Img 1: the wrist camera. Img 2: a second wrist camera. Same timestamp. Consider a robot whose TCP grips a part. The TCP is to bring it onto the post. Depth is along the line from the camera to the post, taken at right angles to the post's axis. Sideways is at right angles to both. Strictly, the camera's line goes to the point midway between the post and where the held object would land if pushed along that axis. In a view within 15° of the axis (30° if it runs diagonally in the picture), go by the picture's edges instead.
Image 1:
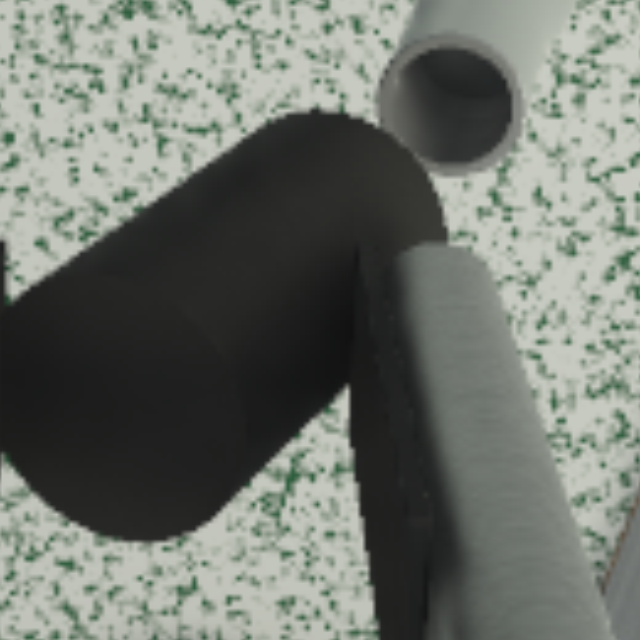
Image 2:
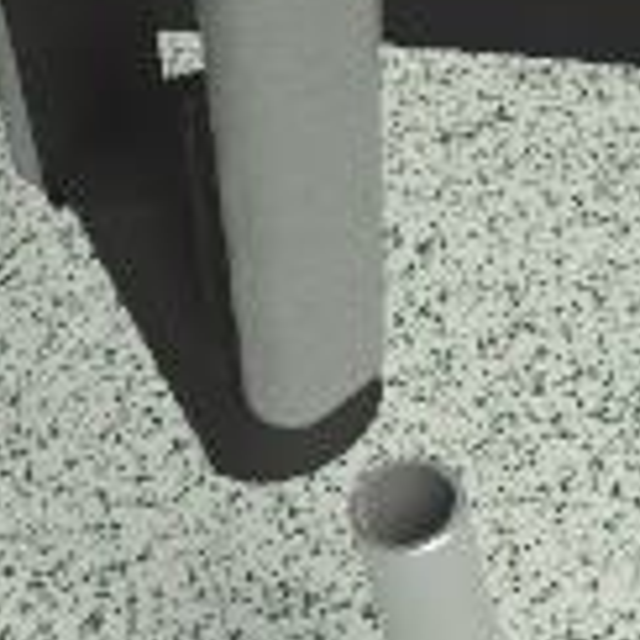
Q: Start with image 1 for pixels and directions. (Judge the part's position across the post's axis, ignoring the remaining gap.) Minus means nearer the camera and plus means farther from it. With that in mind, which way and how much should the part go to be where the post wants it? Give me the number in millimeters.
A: -6.7 mm
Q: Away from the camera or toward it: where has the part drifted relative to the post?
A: Away from it
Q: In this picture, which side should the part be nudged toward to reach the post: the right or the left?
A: It should be nudged toward the right.
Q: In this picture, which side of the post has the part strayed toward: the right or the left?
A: It has strayed toward the left.
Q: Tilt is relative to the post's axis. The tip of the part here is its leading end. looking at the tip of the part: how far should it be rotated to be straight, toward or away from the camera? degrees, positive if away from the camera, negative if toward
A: +6°
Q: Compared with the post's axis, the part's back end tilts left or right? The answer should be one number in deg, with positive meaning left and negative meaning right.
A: 13
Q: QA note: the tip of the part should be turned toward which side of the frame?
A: Left
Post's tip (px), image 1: (451, 106)
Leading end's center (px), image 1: (333, 225)
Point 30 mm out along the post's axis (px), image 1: (391, 263)
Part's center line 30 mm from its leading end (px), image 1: (118, 404)
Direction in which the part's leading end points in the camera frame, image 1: [0.44, -0.16, 0.88]
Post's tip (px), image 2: (406, 503)
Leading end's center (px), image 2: (293, 416)
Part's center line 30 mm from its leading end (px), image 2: (157, 146)
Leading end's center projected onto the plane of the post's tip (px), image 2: (320, 498)
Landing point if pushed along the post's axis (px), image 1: (360, 166)
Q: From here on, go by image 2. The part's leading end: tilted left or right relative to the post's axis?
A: Right
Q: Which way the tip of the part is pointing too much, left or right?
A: It points too much to the right.
